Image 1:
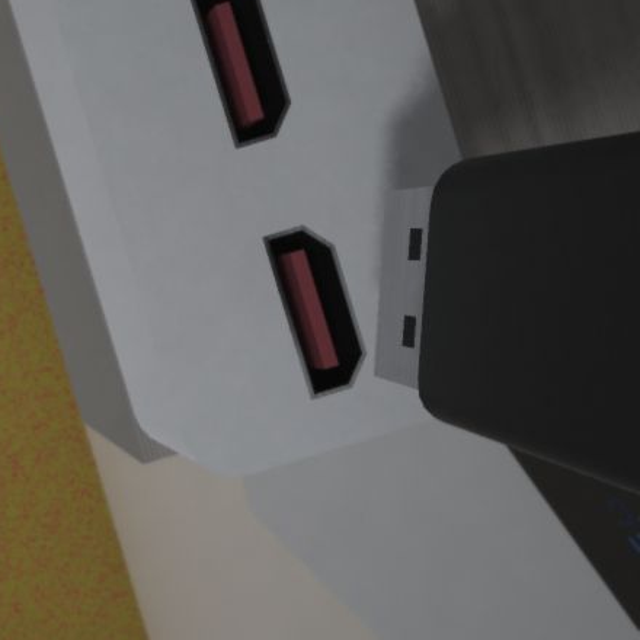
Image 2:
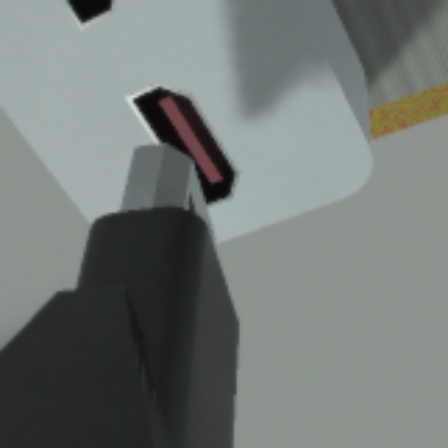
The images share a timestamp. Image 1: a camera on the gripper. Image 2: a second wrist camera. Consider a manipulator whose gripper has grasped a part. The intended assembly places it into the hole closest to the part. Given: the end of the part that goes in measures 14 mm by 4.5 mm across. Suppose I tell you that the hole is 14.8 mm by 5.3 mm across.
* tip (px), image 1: (407, 284)
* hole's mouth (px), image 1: (318, 309)
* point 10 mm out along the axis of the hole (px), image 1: (382, 306)
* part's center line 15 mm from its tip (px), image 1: (570, 300)
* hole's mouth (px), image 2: (190, 145)
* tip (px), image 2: (180, 201)
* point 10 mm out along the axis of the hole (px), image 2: (176, 205)
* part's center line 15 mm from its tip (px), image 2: (160, 337)
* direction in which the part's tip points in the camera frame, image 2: [-0.04, -0.80, 0.60]
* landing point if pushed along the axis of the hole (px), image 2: (196, 131)
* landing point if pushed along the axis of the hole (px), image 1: (329, 291)
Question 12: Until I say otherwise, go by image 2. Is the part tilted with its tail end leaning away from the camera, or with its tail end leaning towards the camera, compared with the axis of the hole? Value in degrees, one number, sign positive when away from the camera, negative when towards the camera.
6
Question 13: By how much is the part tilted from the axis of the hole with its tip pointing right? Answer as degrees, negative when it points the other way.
-2
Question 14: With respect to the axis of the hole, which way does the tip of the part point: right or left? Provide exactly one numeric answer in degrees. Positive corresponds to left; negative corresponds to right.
2
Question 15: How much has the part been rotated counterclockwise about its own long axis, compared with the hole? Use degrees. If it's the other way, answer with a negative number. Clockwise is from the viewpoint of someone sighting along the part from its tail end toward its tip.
-17
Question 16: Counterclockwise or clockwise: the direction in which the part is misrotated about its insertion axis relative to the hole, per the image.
clockwise
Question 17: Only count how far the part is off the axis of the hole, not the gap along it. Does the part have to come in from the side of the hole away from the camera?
No
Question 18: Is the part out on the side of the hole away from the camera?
No
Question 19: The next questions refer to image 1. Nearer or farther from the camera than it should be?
farther
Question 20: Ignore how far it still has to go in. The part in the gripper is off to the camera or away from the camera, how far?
Away from the camera, 1.1 mm.
